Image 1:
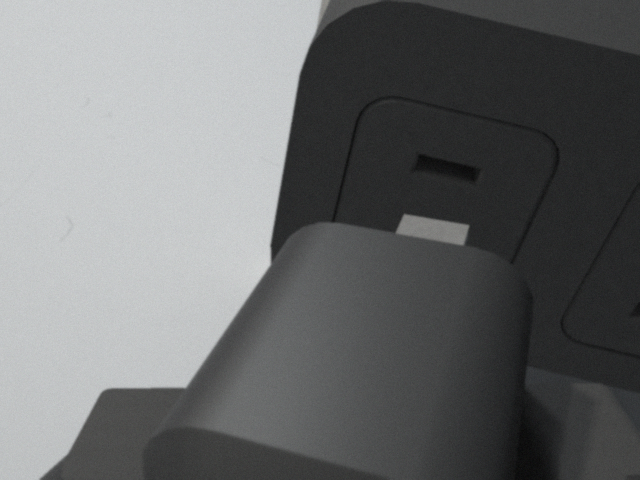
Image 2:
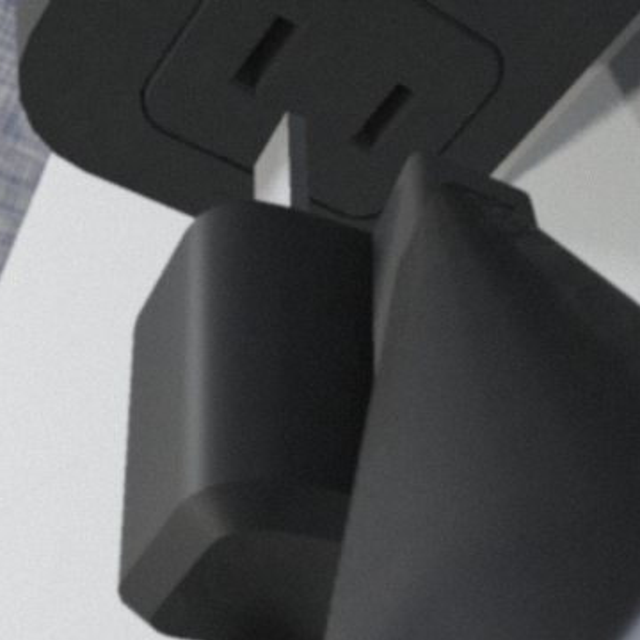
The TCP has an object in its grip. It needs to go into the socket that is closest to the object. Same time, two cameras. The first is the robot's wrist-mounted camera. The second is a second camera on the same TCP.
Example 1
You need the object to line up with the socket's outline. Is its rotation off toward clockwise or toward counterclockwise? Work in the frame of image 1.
It's off toward counterclockwise.
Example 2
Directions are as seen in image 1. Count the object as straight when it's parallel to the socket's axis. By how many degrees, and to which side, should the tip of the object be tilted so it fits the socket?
9° to the left
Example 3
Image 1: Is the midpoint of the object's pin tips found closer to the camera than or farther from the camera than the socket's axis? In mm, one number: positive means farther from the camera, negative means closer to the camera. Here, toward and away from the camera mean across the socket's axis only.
0
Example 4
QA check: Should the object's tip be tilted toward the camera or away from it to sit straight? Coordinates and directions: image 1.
The tip should be tilted 5° toward the camera.
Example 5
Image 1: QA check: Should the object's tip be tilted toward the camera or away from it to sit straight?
The tip should be tilted 5° toward the camera.
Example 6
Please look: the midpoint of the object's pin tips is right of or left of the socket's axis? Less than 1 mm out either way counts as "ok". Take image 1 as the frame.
ok
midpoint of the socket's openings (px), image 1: (431, 217)
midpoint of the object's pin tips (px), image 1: (430, 277)
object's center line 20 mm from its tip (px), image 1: (382, 417)
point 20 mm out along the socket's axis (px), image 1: (424, 342)
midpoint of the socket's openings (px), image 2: (327, 88)
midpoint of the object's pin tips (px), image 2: (352, 163)
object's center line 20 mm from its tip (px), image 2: (365, 364)
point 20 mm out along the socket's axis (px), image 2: (375, 242)
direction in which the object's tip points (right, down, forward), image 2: [-0.08, -0.83, 0.55]
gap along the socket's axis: 11 mm
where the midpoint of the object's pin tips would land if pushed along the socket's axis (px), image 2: (328, 85)
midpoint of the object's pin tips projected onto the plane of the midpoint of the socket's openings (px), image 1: (433, 216)
